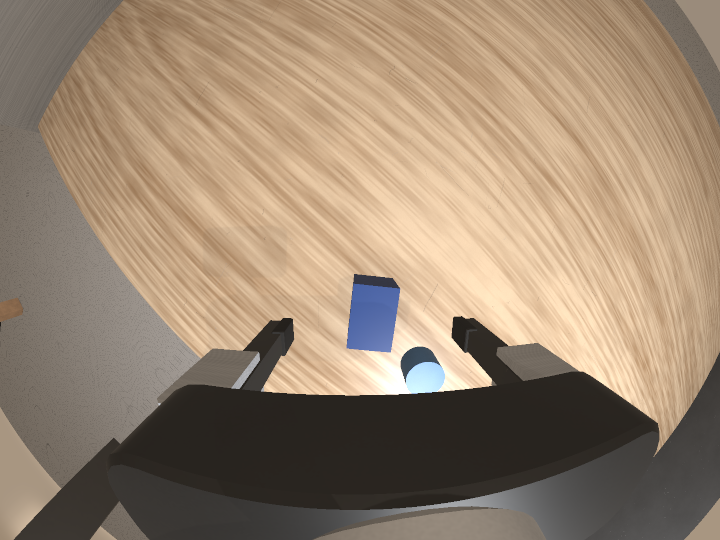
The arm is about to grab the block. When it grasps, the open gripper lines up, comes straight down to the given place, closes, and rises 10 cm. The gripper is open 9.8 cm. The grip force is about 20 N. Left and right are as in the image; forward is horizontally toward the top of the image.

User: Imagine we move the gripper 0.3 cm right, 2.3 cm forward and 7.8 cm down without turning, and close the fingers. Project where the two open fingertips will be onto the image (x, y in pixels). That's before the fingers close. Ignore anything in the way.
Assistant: (314, 272) and (428, 272)

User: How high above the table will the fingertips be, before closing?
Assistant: 2.4 cm

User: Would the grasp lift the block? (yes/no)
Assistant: no
